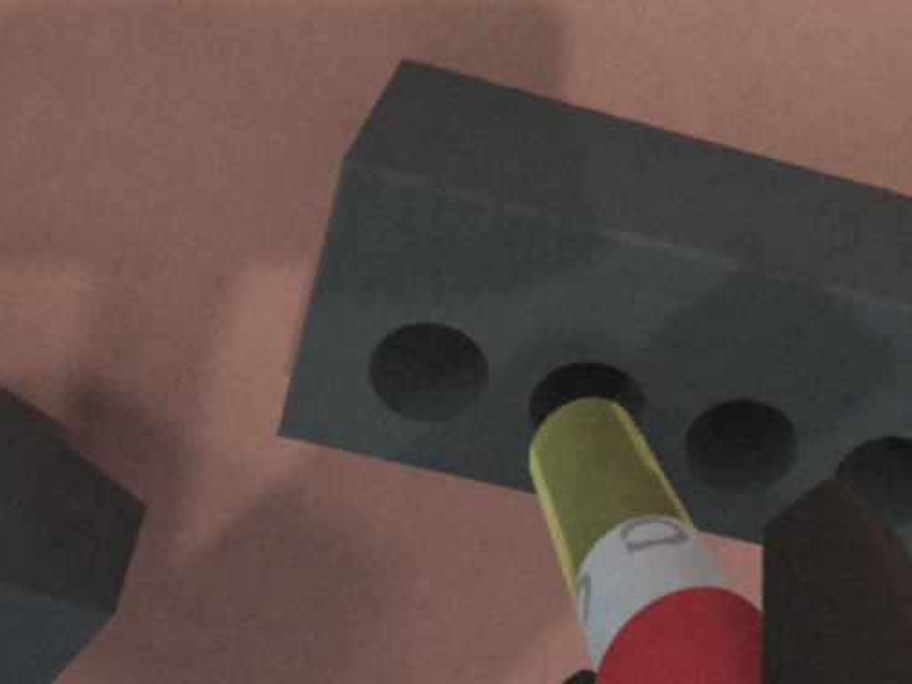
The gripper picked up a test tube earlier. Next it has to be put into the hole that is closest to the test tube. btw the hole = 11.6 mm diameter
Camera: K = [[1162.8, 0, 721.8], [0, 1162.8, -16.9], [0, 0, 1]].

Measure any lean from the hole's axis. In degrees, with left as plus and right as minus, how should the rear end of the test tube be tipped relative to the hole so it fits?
+14°

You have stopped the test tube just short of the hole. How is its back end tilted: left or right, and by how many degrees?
Right, 14°

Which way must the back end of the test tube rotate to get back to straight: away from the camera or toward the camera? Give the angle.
Away from the camera, 17°

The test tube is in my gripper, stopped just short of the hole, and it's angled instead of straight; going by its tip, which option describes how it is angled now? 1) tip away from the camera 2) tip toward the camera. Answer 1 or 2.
1

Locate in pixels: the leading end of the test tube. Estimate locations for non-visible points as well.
(583, 448)

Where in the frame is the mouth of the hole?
(588, 411)

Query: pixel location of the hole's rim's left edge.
(529, 406)

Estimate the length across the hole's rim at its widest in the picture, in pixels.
117

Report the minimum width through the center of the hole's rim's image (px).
97

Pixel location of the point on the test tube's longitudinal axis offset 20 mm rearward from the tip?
(632, 558)

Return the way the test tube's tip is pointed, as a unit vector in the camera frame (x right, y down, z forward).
[-0.30, -0.05, 0.95]

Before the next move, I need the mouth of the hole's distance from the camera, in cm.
12.3 cm

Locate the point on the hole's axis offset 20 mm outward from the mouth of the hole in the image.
(570, 572)

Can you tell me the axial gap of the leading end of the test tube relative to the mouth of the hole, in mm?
5

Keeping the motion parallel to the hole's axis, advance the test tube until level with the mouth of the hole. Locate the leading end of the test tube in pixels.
(587, 411)
